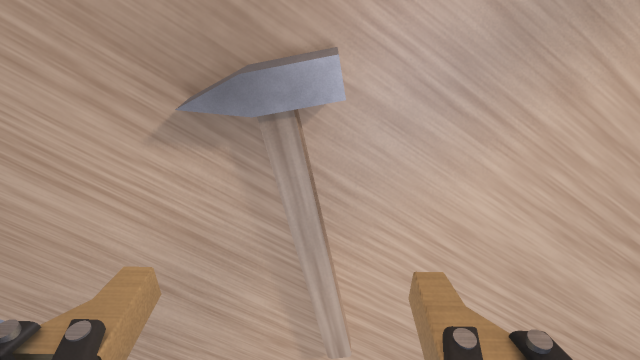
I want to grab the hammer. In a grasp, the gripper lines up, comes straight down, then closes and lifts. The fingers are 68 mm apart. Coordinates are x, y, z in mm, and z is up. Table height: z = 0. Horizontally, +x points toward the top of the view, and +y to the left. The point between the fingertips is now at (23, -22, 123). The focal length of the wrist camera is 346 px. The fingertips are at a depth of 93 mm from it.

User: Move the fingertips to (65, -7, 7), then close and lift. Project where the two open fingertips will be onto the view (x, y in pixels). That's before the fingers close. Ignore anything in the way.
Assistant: (206, 46) and (342, 48)

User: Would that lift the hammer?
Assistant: No

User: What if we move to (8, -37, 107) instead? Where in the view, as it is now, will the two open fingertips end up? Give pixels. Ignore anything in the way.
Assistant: (233, 278) and (439, 282)

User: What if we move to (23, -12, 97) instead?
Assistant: (160, 222) and (363, 226)

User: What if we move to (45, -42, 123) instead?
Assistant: (222, 216) and (509, 220)

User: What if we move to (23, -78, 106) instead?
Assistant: (360, 241) and (579, 245)

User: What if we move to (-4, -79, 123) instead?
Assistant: (365, 346) and (589, 351)

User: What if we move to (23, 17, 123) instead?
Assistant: (14, 279) and (265, 284)
